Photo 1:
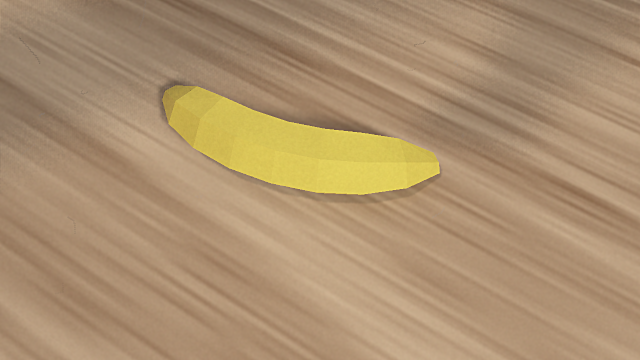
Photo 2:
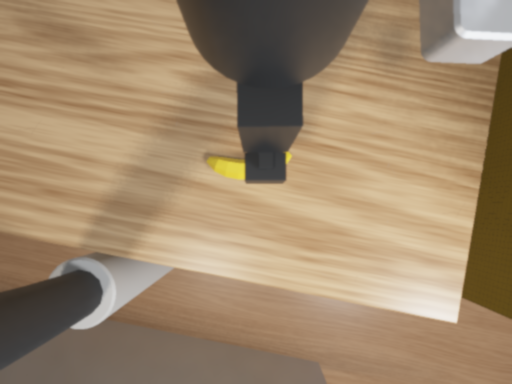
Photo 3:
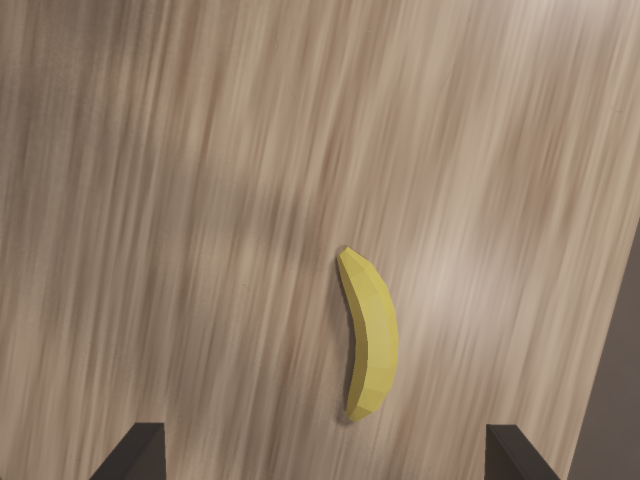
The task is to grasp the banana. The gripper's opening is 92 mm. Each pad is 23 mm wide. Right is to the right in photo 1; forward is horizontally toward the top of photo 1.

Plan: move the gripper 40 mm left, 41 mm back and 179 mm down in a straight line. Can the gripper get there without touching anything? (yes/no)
no
